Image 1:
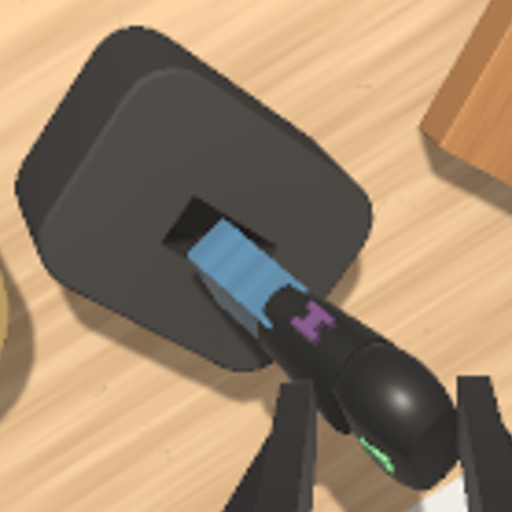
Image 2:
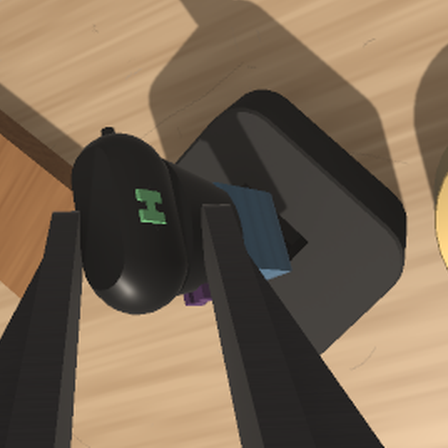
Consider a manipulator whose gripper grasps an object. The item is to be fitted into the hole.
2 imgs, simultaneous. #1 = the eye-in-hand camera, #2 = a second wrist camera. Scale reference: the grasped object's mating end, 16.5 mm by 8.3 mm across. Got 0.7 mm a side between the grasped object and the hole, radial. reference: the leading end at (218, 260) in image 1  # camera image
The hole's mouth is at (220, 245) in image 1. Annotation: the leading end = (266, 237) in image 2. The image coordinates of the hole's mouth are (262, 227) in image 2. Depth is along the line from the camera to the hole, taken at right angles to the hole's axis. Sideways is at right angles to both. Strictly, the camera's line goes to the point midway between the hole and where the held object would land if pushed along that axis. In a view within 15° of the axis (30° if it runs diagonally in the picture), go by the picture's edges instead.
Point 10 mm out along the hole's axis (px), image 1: (238, 270)
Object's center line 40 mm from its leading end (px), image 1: (393, 412)
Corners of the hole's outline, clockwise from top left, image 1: (193, 194), (278, 246), (245, 292), (160, 244)
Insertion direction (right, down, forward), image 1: [-0.38, -0.54, 0.75]
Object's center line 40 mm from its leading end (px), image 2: (135, 220)
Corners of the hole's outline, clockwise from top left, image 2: (245, 182), (309, 242), (279, 272), (217, 212)
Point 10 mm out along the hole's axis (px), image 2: (252, 243)
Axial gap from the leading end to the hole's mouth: 5.4 mm
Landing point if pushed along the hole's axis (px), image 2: (271, 228)
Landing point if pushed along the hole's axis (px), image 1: (209, 246)
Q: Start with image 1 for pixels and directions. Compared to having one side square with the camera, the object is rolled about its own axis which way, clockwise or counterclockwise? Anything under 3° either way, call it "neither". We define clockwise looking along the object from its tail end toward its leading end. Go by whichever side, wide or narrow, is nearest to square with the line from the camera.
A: Clockwise
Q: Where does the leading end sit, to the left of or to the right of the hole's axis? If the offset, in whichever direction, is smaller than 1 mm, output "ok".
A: Left
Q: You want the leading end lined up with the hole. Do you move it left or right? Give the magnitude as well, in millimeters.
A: Right, 2.0 mm
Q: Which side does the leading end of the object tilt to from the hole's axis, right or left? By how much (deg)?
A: Left, 24°
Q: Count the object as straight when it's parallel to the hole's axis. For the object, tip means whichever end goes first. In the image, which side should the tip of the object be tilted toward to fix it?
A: Right
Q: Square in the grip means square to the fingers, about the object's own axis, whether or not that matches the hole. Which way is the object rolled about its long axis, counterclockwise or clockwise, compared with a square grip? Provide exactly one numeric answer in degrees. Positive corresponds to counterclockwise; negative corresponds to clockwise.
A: 10
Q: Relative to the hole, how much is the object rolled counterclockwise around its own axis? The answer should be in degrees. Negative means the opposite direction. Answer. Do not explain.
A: -22
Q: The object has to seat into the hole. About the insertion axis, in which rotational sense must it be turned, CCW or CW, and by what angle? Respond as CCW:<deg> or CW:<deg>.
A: CCW:22
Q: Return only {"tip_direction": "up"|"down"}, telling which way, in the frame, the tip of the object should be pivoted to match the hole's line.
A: {"tip_direction": "down"}
